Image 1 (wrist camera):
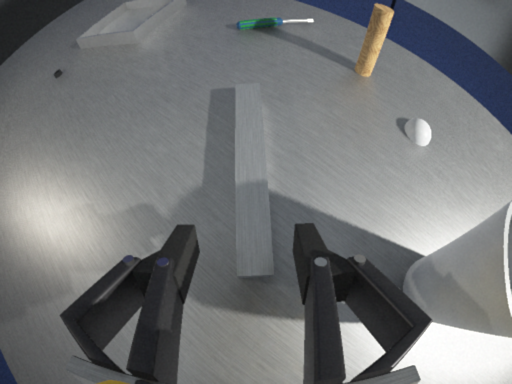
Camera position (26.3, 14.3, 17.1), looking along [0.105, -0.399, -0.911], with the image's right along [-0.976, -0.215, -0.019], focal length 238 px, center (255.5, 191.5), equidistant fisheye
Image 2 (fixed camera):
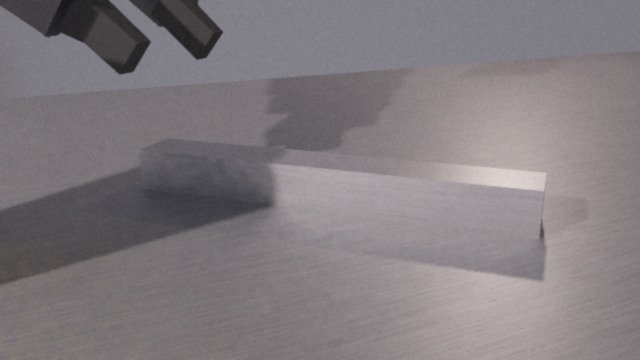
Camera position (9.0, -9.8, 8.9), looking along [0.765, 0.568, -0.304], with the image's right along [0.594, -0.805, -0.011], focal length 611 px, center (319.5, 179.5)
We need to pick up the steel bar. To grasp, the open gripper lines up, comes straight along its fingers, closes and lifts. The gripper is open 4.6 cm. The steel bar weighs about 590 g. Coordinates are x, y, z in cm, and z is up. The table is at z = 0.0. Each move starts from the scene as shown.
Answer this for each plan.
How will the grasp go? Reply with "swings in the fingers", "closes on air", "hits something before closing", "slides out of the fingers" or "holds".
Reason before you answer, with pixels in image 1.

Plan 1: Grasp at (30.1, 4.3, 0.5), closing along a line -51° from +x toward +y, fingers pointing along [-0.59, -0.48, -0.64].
Open fingertips: (230, 139) and (253, 181)
Their height above the table: 0.5 cm
Way in: a finger hits the steel bar at (235, 192).
Answer: hits something before closing

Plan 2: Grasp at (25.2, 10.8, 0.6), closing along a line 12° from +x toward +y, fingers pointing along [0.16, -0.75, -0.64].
Open fingertips: (254, 248) and (318, 247)
Their height above the table: 0.6 cm
Way in: a finger hits the steel bar at (238, 275).
Answer: hits something before closing
